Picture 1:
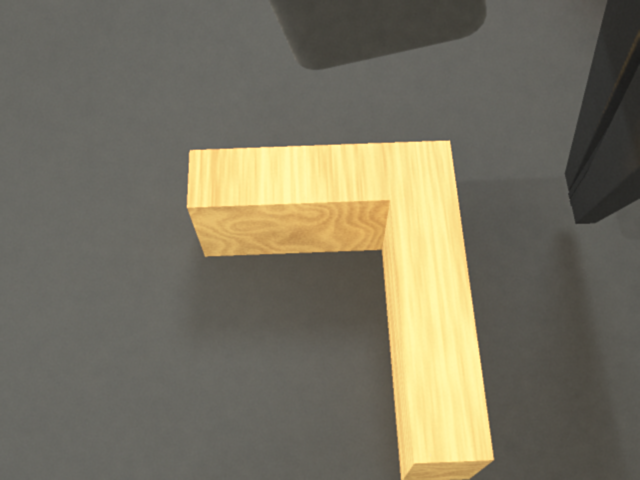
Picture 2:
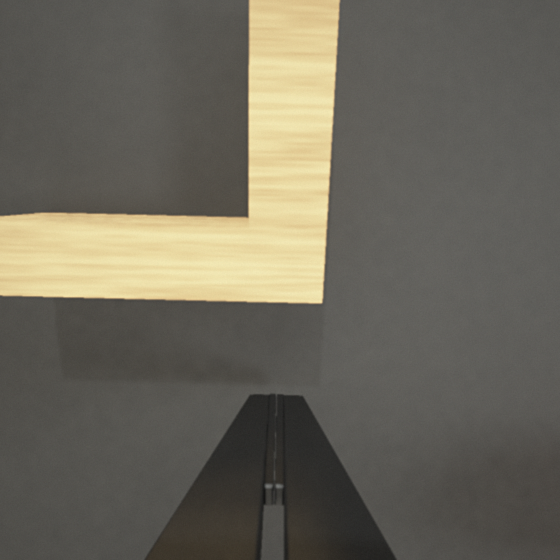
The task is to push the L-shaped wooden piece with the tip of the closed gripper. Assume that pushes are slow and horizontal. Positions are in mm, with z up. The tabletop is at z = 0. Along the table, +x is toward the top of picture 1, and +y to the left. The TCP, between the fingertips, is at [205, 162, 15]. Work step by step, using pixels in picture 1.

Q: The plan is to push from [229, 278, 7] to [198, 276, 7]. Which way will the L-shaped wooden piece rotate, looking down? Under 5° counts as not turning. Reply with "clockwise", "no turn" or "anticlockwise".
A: Center of mass: [371, 264]
Path: [230, 152] to [229, 229]
Looking along the push, its line passes 46 mm right of the center of mass.
Pushing on the right turns it counterclockwise.
Answer: anticlockwise
